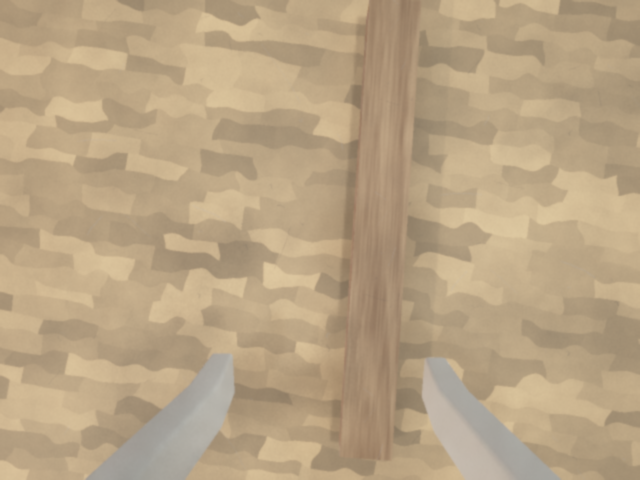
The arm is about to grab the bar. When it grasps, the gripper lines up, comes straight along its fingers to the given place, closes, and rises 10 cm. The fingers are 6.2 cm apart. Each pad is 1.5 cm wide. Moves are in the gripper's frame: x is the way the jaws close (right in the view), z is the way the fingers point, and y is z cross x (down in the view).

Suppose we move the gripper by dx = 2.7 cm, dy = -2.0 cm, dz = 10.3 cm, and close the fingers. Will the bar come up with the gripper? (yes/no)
yes

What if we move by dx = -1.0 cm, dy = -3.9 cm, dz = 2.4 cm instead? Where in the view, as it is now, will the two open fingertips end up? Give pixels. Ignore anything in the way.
(215, 241) and (388, 243)

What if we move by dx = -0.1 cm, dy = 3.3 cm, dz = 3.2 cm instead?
(250, 402) and (398, 405)

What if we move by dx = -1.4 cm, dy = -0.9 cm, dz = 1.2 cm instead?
(201, 331) and (377, 334)

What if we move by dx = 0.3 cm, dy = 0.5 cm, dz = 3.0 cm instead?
(258, 343) and (414, 346)

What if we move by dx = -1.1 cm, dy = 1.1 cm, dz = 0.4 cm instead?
(205, 395) and (385, 399)

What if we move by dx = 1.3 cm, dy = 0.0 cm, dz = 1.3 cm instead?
(277, 355) and (451, 358)

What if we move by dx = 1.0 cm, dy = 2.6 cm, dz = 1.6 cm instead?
(272, 412) and (436, 416)
